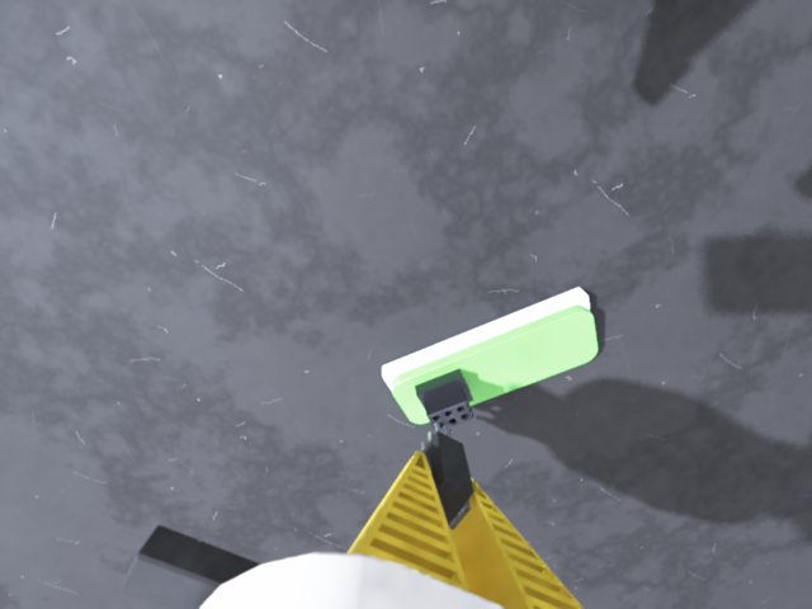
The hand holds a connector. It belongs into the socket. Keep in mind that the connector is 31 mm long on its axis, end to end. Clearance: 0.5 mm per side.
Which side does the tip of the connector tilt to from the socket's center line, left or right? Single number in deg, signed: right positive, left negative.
2
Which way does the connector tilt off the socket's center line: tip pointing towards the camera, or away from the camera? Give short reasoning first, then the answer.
If it were straight, the connector would be seen about 55° from end-on
It's seen about 39° from end-on
Its tail end leans 55 - 39 = 16° towards the camera, so its tip points away from the camera
Final answer: away
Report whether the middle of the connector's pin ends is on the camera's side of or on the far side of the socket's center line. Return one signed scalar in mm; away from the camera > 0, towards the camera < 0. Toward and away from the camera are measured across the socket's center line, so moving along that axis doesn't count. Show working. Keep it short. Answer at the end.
Tip at (435, 436), socket at (451, 417)
Gap along the axis ≈ 3.0 mm
Pushed straight in, it lands at (434, 430)
Its miss has a component of 8.2 px away from the camera
Scale that way ≈ 1.6 px/mm
Offset = 8.2 / 1.6 = 5.1 mm
Final answer: 5.1
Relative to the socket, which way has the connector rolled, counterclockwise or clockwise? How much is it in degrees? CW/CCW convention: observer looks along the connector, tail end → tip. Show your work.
Across its tip, its midline runs from (428, 433) to (442, 440)
Matched to the socket, that would run from (432, 430) to (439, 442)
So it's rolled about 35° counterclockwise
Final answer: counterclockwise, 35 degrees
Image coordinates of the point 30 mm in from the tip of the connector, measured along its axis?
(444, 500)
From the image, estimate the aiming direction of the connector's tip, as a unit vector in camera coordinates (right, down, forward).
[-0.02, -0.30, 0.95]
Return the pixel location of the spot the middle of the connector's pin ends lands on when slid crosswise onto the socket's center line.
(452, 424)
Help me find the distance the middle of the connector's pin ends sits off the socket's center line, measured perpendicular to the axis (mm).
9.1 mm
